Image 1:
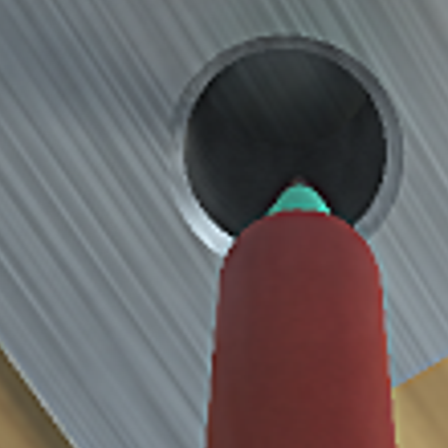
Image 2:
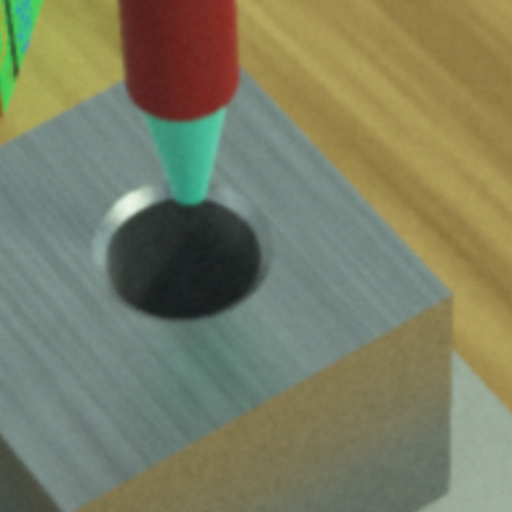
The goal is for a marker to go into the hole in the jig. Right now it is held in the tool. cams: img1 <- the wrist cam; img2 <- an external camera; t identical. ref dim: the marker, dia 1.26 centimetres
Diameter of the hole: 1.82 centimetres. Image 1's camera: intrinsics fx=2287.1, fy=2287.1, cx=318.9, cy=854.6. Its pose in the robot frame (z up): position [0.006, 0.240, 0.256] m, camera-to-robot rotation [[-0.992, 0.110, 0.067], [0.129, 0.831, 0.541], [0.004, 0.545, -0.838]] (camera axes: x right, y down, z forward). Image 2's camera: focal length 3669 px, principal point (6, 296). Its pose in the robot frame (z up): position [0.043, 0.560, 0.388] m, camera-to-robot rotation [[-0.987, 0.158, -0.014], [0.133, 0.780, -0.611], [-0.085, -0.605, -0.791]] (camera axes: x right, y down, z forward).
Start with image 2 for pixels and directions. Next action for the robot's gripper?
It's lined up and straight, so push it straight in.
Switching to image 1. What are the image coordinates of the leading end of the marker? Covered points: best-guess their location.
(299, 184)
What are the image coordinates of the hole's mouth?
(284, 157)
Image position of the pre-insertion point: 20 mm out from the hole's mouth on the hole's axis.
(282, 229)
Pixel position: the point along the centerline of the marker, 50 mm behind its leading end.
(300, 406)
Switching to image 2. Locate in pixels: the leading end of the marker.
(192, 227)
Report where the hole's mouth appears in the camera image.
(182, 250)
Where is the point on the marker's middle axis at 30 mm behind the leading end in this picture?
(180, 58)
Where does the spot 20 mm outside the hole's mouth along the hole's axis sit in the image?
(173, 140)
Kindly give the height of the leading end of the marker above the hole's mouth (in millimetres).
5 mm
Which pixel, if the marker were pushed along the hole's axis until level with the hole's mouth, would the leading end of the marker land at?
(194, 254)
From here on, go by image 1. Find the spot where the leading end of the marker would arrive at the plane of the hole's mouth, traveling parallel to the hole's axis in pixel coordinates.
(299, 166)
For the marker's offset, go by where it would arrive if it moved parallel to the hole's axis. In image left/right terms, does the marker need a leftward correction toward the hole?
Yes
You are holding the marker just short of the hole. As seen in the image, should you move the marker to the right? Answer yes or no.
No
